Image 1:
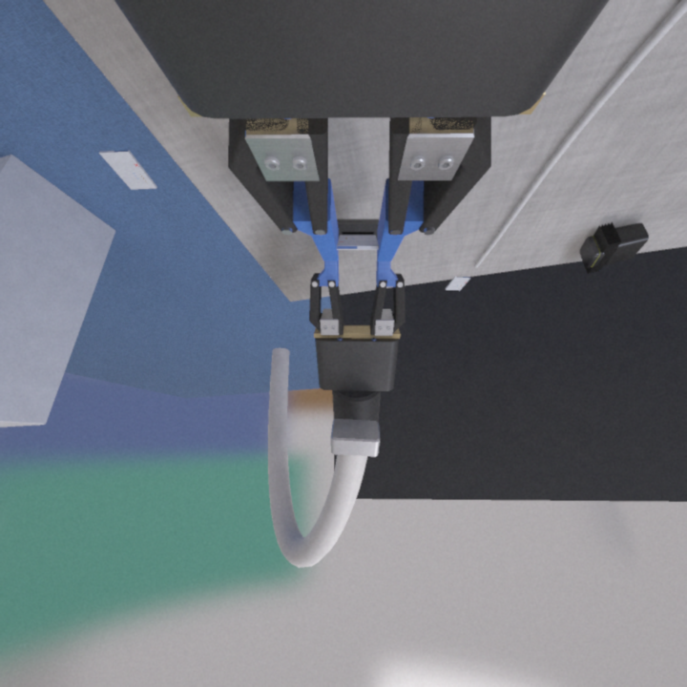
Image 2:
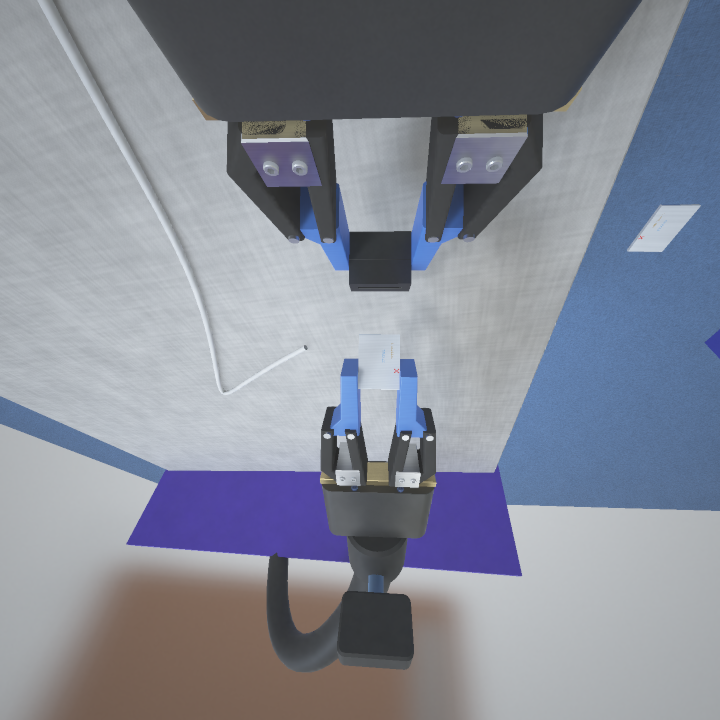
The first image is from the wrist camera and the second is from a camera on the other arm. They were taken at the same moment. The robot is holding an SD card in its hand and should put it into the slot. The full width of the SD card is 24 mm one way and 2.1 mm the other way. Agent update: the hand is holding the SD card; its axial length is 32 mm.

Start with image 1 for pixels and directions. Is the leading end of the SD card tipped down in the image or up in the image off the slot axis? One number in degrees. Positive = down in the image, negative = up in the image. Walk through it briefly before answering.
Leading end at (357, 236)
30 mm back along its center line: (357, 246)
If it were straight, that would be at (357, 246)
The difference has a component of 0.0 px up in the image
At about 1.82 px/mm, that's 0.0 / 1.82 = 0.0 mm
Its tail end leans asin(0.0 / 30) = 0° that way
Final answer: 0
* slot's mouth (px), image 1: (357, 233)
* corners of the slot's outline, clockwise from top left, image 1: (341, 231), (373, 231), (373, 235), (342, 235)
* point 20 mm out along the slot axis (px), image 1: (357, 238)
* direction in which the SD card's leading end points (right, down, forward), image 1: [0.02, -0.56, 0.83]
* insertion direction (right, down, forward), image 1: [0.02, -0.56, 0.83]
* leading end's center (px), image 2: (379, 334)
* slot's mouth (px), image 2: (379, 287)
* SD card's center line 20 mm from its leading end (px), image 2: (378, 368)
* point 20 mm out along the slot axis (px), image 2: (379, 321)
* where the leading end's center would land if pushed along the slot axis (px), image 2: (379, 289)
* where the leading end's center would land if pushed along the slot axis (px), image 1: (357, 230)

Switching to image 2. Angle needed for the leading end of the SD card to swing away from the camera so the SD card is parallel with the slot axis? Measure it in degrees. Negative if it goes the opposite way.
0

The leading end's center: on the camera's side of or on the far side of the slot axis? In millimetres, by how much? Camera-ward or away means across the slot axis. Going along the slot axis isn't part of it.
2.5 mm to the far side

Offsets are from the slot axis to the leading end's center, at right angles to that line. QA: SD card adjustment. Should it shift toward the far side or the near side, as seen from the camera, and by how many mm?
Near side, 2.5 mm
